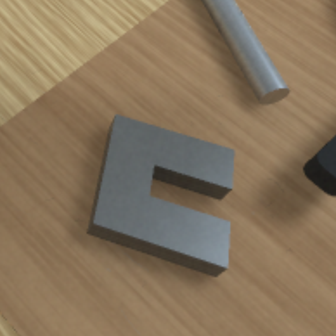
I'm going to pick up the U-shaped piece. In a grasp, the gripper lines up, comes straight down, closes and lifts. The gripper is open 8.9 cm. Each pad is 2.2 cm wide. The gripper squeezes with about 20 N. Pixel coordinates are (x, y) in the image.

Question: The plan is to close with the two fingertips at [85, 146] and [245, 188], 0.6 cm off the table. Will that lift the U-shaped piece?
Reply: Yes
